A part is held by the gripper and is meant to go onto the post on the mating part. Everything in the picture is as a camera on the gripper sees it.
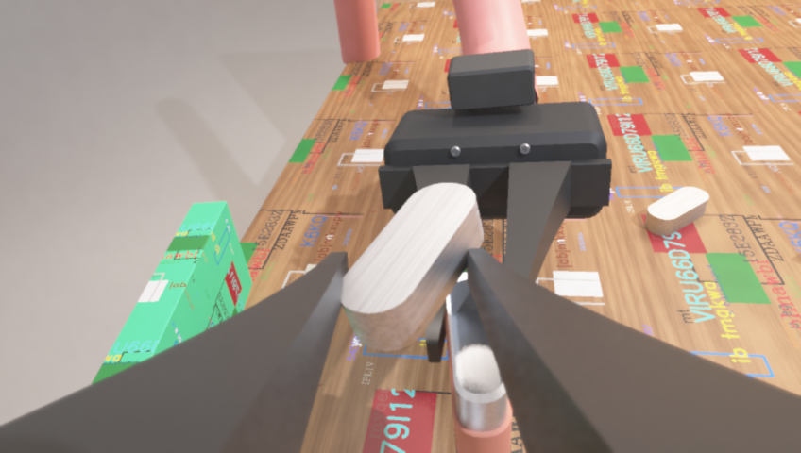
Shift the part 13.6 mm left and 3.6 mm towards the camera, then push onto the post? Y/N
No. That move goes the wrong way. Swing the part's back end 8 degrees right and 7 degrees towards the camera, pivoting on its leading end. Roll it 31 degrees counterclockwise, as seen from its back end. Shift the part 13.6 mm right and 3.6 mm towards the camera. Then slide it straight on.

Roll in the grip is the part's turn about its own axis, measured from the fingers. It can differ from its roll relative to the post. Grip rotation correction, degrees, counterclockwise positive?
+32°

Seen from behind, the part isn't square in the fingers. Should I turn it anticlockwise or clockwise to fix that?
anticlockwise
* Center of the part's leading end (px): (422, 278)
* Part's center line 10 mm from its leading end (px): (414, 252)
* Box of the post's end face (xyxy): [446, 272, 507, 403]
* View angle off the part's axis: 48 degrees
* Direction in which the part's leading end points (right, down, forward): [0.26, 0.76, 0.59]
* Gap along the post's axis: 22.0 mm
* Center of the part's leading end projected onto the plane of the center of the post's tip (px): (429, 324)
